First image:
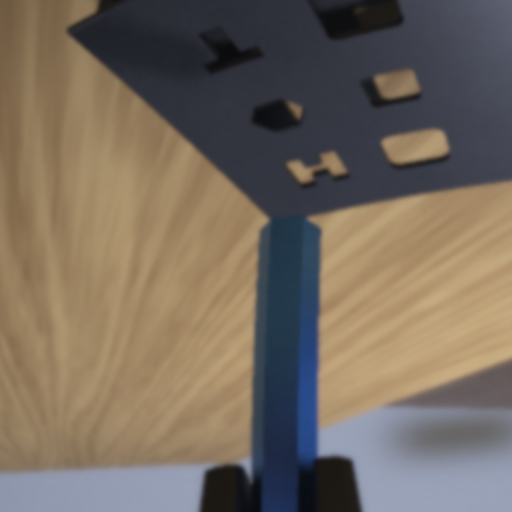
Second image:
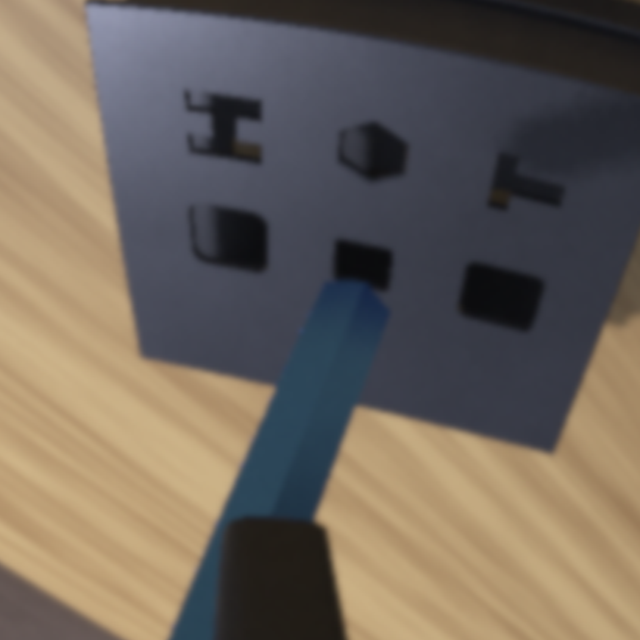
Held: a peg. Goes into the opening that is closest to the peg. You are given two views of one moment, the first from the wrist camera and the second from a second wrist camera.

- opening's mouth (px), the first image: [277, 117]
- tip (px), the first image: [290, 227]
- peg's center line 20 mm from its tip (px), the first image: [285, 347]
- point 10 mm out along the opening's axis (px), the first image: [278, 160]
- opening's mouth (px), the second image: [372, 153]
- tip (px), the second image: [351, 308]
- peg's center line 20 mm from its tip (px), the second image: [303, 424]
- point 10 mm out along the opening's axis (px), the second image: [353, 195]
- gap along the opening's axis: 27 mm
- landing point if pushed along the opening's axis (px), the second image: [402, 180]
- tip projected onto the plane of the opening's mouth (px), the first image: [286, 98]

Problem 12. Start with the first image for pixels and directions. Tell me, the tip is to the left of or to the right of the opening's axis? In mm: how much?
2 mm right

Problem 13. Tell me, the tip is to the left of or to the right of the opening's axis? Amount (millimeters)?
2 mm right

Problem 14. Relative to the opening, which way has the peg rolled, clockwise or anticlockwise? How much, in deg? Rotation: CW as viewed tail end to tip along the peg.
16 degrees clockwise

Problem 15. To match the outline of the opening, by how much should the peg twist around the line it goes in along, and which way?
Anticlockwise, 16°.

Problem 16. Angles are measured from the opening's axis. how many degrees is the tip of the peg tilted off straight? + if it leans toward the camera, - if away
+2°

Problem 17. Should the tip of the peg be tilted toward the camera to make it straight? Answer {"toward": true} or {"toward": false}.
{"toward": false}

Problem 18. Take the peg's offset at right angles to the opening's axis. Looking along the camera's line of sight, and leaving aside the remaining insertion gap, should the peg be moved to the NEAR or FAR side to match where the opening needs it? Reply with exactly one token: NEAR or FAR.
FAR

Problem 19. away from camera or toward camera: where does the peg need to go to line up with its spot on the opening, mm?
away from camera, 6 mm

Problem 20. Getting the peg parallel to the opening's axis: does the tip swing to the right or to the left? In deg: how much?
5 degrees left
